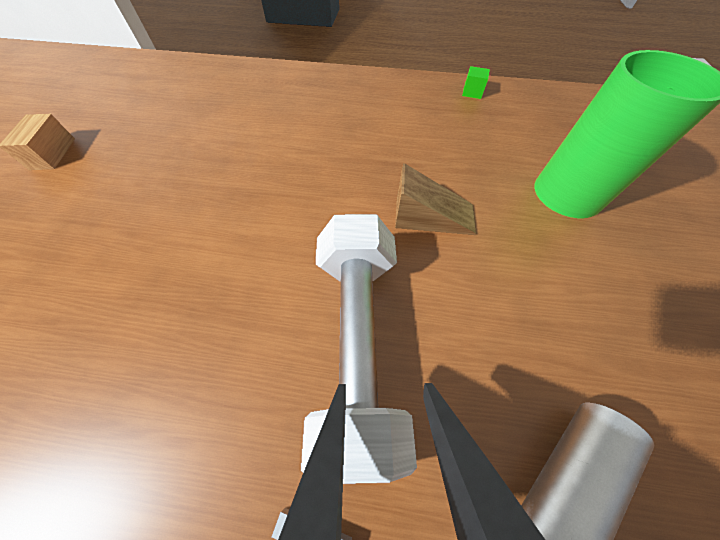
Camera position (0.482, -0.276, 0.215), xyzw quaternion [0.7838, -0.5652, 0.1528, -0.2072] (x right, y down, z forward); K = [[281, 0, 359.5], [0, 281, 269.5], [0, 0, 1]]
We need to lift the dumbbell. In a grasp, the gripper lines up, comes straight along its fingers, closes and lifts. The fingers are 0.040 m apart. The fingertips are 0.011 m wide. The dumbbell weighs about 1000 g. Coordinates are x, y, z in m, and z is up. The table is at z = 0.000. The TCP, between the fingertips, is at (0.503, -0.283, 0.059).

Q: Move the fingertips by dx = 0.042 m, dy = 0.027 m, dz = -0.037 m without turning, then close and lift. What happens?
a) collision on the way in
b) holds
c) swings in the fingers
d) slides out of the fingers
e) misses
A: b
